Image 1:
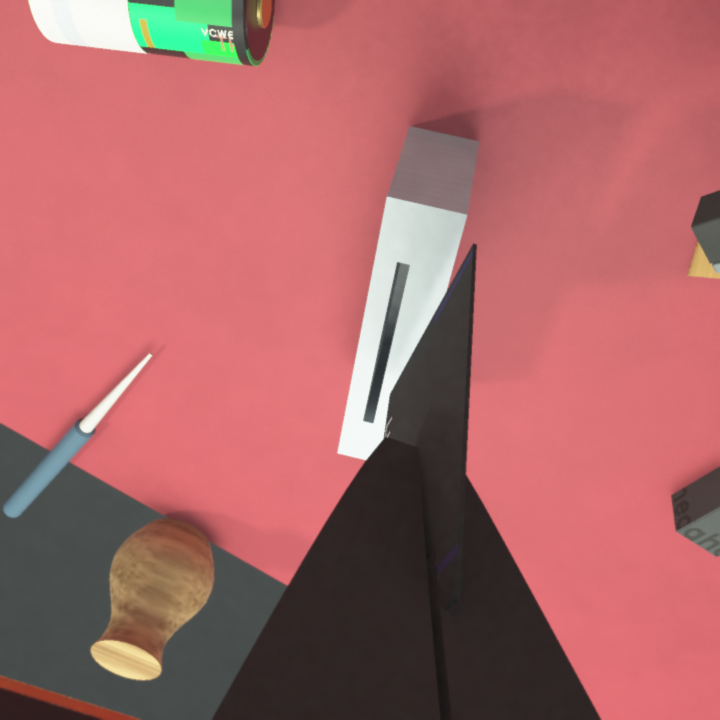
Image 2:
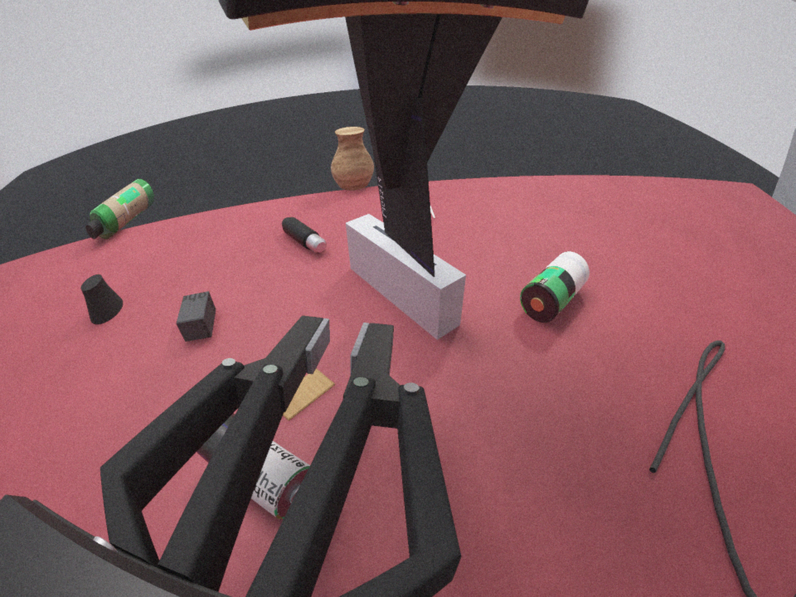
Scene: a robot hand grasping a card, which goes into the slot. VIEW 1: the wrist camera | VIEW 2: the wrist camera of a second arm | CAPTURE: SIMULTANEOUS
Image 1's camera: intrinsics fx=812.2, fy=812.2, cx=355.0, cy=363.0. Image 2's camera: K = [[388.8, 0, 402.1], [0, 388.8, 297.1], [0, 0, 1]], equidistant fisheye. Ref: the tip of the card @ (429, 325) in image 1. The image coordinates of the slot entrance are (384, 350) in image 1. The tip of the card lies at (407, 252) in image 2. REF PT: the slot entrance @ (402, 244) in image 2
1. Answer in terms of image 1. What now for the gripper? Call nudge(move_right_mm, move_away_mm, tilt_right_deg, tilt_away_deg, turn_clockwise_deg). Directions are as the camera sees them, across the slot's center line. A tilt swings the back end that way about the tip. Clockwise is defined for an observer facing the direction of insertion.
nudge(-9.7, 16.3, -4, -4, -11)
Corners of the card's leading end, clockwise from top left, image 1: (470, 247), (474, 248), (394, 391), (391, 390)
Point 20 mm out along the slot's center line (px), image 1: (371, 402)
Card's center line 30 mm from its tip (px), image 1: (419, 419)
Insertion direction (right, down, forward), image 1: [0.19, -0.65, 0.74]
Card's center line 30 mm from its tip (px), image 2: (401, 202)
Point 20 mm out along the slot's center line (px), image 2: (401, 214)
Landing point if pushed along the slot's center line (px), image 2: (407, 262)
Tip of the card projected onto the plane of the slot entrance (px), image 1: (432, 310)

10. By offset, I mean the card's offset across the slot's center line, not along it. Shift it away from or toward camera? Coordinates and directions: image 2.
Away
